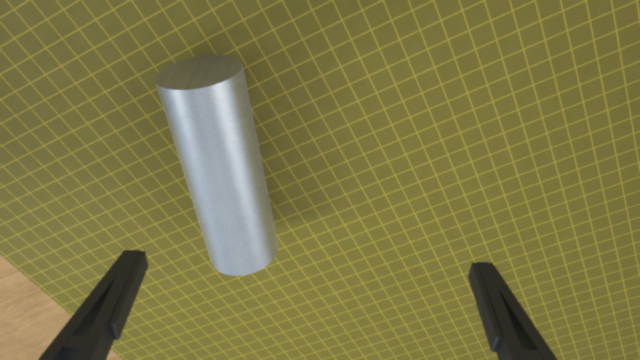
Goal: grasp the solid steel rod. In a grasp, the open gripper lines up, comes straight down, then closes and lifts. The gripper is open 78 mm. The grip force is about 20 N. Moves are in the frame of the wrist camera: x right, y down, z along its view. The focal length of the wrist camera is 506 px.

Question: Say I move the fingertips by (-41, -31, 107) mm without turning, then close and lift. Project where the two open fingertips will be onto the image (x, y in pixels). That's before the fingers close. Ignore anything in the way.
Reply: (137, 154) and (309, 160)

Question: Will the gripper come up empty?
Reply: No.
